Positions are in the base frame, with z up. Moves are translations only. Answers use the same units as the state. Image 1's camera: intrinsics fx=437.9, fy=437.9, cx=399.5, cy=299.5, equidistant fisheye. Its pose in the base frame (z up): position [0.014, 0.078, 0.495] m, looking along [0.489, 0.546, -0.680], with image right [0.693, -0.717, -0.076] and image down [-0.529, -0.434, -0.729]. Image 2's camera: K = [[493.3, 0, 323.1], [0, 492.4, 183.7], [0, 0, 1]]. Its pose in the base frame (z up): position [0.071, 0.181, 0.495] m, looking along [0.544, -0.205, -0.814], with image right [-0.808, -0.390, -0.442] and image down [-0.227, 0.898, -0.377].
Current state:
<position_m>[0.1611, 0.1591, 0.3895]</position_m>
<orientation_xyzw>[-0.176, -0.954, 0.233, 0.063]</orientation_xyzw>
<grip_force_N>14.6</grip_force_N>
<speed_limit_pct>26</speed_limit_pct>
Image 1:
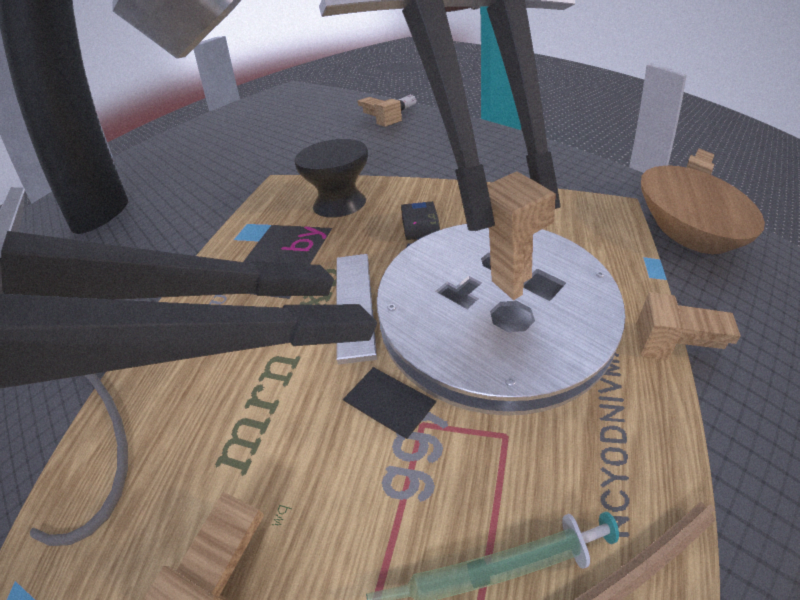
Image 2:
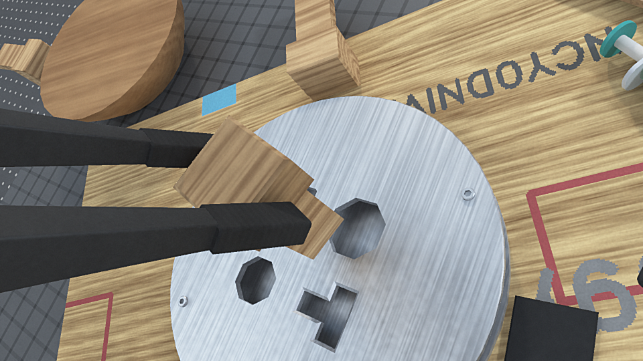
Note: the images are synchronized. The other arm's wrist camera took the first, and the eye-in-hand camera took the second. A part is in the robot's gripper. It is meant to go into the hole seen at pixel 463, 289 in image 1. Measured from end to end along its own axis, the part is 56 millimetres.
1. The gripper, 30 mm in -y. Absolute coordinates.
[0.1611, 0.1291, 0.3895]

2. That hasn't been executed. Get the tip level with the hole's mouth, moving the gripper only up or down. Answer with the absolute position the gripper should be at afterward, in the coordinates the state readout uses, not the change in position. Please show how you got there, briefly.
Now at [0.1611, 0.1591, 0.3895]
Move by [0.0000, 0.0000, -0.0123]
x: 0.1611 + 0.0000 = 0.1611
y: 0.1591 + 0.0000 = 0.1591
z: 0.3895 - 0.0123 = 0.3772
Answer: [0.1611, 0.1591, 0.3772]
